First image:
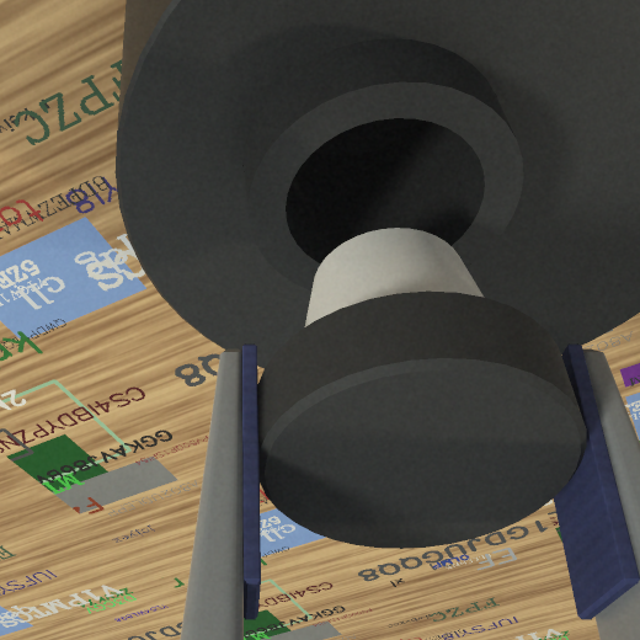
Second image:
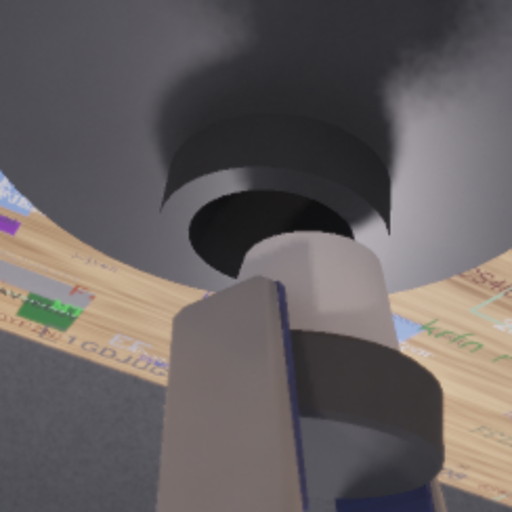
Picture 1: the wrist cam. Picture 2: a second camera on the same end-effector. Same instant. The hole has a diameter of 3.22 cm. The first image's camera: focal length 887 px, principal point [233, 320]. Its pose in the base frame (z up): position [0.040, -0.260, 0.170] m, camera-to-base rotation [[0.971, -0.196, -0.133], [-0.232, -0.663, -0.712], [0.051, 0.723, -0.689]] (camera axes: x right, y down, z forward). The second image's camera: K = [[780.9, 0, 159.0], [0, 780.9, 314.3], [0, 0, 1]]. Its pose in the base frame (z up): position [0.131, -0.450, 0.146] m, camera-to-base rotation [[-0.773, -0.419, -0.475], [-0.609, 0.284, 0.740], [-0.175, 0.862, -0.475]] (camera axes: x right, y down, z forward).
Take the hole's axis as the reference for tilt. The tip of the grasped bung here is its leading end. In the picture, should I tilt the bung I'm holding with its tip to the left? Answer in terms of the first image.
Yes
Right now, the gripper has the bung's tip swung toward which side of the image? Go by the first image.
Right
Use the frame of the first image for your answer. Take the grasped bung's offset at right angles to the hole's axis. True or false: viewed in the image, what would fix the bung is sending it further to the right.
True
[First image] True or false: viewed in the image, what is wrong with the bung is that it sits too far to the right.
False
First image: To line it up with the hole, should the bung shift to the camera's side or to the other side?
the camera's side
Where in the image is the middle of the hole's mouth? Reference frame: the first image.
[384, 203]
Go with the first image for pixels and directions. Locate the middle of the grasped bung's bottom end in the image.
[388, 285]
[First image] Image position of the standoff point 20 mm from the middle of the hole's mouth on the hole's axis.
[407, 289]
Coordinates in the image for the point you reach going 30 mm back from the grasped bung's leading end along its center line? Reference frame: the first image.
[413, 434]
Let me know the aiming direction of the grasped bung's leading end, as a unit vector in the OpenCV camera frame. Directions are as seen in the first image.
[0.00, -0.72, 0.69]
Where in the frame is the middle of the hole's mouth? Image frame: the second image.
[270, 242]
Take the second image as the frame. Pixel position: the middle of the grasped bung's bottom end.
[311, 269]
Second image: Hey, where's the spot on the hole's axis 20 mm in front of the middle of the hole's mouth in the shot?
[258, 332]
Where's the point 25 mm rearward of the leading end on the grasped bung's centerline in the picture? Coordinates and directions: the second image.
[302, 398]
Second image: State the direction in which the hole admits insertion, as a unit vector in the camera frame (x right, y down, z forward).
[0.18, -0.86, 0.48]
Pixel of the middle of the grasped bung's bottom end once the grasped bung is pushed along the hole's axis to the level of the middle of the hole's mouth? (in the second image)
[315, 229]
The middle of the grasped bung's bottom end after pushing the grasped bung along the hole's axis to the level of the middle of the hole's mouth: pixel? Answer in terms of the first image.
[379, 248]
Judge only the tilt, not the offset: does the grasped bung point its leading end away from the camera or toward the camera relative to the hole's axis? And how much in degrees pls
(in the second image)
toward, 2°
